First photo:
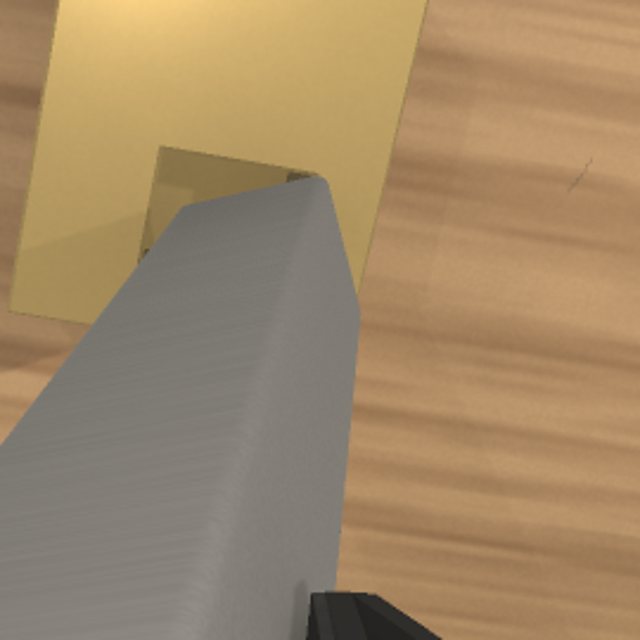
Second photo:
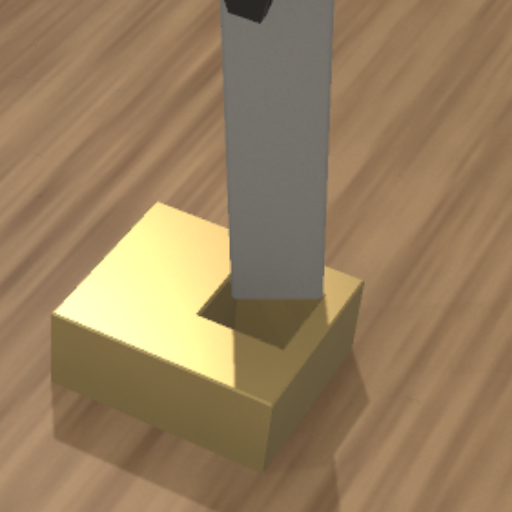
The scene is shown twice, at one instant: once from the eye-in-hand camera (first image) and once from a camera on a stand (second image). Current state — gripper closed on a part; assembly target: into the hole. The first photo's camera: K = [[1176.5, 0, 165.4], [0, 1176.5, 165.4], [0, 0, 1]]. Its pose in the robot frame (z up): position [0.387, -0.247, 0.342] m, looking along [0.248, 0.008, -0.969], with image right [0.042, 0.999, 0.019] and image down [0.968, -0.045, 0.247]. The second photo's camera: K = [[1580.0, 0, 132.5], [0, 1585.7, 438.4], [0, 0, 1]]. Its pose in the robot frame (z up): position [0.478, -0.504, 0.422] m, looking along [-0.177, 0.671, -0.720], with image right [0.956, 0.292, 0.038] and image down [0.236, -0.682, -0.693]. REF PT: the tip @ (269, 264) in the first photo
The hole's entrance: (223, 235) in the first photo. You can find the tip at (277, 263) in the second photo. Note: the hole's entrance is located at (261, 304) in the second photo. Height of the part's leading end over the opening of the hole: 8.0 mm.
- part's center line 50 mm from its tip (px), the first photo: (209, 420)
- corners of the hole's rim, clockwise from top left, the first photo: (163, 150), (313, 176), (281, 317), (136, 293)
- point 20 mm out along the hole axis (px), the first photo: (234, 286)
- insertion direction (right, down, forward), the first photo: [-0.02, -0.25, 0.97]
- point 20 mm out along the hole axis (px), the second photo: (270, 233)
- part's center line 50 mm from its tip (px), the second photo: (277, 98)
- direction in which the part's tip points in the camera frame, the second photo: [0.08, 0.55, 0.83]
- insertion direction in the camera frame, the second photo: [-0.04, 0.69, 0.72]
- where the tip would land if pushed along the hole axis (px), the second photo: (273, 291)
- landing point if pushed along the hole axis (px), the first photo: (262, 244)
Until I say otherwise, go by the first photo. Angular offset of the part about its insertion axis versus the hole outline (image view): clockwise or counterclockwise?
counterclockwise
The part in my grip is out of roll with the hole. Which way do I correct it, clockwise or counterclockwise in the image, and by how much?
Clockwise, by 26°.
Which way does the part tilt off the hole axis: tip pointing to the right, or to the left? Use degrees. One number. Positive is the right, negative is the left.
11
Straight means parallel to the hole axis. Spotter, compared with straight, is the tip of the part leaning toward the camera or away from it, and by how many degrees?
Away from the camera, 6°
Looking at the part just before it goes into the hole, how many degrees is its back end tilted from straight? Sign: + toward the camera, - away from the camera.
+6°
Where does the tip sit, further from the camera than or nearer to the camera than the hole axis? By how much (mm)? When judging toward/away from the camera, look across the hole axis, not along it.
further, 2.7 mm
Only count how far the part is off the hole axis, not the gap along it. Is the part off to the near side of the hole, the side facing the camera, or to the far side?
far
